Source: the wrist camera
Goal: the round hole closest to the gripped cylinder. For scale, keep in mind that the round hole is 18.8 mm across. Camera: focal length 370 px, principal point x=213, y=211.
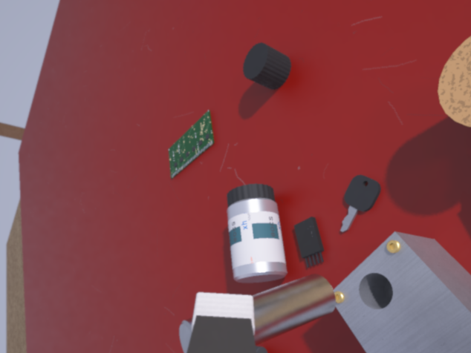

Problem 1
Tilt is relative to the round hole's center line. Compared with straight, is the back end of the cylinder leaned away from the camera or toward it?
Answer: Away from the camera

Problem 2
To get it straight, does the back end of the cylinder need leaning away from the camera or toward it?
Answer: Toward the camera

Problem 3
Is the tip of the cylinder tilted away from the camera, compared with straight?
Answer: No

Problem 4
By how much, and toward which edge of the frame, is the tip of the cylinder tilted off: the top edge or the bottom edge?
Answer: 17° toward the top edge

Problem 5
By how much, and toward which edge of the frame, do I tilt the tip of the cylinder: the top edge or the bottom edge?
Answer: 17° toward the bottom edge

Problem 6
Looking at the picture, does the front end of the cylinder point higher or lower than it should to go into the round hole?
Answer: higher

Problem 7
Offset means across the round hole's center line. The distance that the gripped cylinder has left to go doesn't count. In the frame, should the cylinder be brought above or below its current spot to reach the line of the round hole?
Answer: Above
